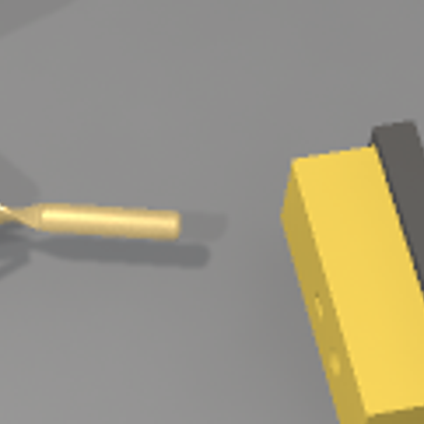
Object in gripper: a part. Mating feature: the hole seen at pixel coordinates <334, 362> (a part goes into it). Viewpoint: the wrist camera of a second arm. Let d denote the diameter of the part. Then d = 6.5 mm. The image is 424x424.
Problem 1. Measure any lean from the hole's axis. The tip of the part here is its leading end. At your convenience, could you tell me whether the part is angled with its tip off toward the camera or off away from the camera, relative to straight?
Toward
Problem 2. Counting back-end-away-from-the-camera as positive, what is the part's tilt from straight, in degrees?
7 degrees
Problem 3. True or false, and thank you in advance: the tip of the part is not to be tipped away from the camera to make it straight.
False
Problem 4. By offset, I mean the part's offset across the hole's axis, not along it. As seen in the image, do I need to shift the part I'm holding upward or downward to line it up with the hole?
downward
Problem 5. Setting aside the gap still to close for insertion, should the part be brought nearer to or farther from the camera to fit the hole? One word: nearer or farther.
nearer
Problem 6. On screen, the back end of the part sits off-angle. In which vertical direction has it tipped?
Up
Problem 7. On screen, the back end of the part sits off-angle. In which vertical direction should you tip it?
Down
